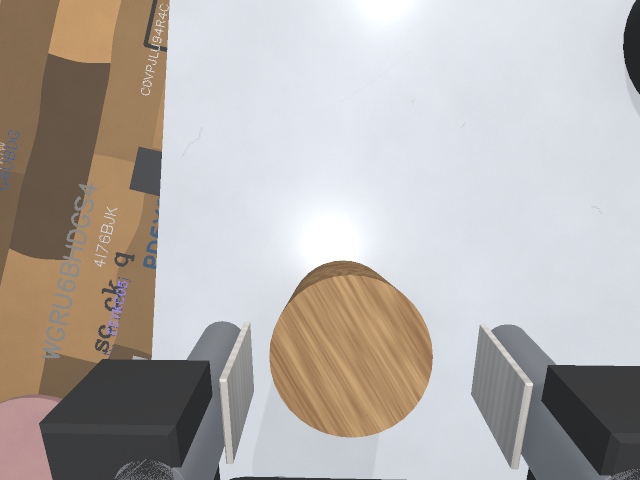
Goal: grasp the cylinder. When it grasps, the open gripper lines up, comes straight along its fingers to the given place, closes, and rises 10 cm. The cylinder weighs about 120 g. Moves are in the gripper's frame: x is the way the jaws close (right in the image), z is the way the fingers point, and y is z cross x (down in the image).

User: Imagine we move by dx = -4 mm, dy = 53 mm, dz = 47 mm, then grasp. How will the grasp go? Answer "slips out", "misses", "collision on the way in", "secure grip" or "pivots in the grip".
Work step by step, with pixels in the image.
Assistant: Open fingertips: (269, 400) and (412, 403)
Their height above the table: 42 mm
Way in: clear.
The fingers overlap it by 30 mm from their tips.
They meet a corner or a slope.
That's too steep for friction to hold.
Answer: slips out
